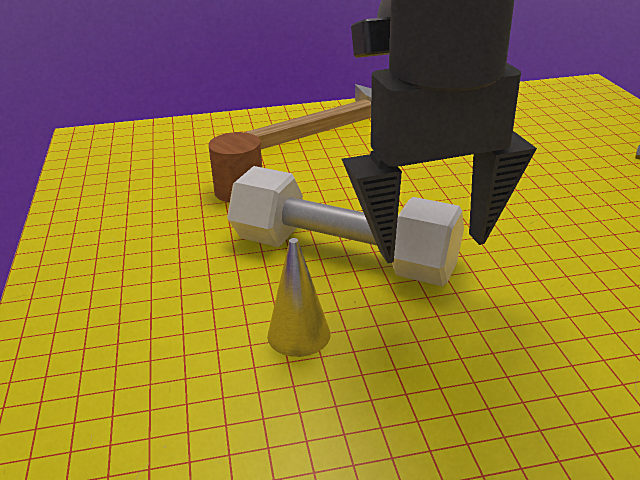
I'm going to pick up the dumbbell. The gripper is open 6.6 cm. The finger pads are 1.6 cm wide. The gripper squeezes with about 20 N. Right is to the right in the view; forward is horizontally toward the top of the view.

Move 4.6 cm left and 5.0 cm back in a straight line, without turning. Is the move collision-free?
Yes.
